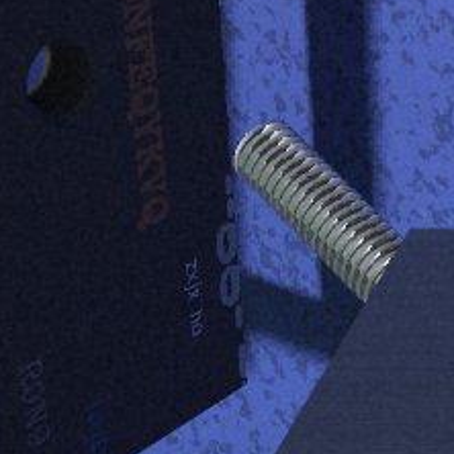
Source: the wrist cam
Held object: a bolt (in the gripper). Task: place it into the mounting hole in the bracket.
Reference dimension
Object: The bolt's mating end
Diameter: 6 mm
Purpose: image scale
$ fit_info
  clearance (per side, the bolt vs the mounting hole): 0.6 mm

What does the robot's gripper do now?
Swing the bolt's rear end 21° toward the top of the picture, pivoting on its tip. Move the bolt 1 mm toward the top of the picture and 1 mm to the near side. Then slide it straight in.
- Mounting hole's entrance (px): [65, 79]
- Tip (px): [261, 147]
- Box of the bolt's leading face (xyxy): [232, 119, 290, 175]
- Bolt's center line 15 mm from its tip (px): [366, 253]
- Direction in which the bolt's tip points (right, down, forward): [-0.66, -0.52, 0.55]
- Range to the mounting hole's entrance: 16.9 cm
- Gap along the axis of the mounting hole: 24 mm
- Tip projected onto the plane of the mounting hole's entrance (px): [70, 87]
